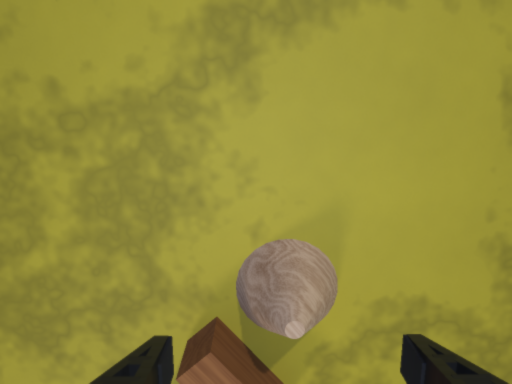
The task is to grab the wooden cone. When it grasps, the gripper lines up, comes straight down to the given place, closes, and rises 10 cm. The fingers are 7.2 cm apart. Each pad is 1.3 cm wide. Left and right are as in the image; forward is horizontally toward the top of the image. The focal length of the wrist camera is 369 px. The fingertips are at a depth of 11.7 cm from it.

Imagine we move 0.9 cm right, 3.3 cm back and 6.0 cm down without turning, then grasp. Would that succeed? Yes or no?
No
